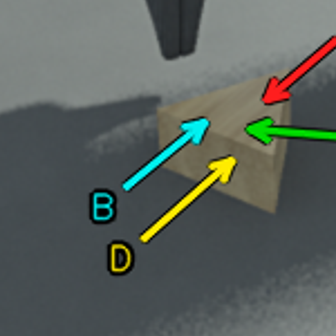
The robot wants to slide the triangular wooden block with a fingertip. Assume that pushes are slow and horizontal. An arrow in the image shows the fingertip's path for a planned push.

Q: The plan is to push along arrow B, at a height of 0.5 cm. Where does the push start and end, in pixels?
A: From [126, 186] to [204, 122]

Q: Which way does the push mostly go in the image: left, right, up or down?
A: right

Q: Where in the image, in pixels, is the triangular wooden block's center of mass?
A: [241, 137]

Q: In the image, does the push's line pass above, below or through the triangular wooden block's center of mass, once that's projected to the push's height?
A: Above it

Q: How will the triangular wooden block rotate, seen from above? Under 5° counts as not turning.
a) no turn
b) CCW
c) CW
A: c
